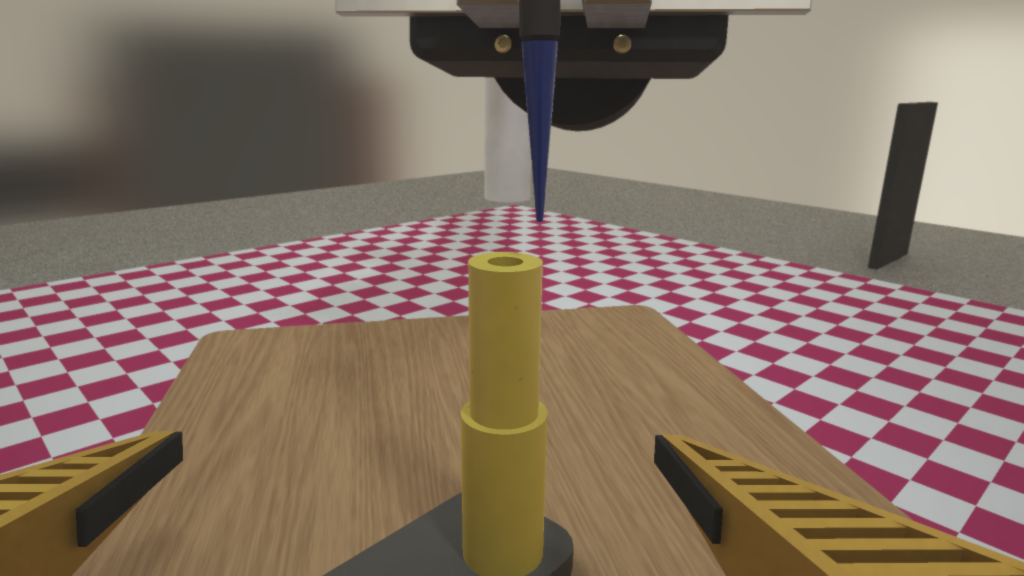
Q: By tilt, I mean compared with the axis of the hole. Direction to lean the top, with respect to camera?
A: Toward the camera.
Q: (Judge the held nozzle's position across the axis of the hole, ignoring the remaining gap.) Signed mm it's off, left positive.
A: -7.0 mm
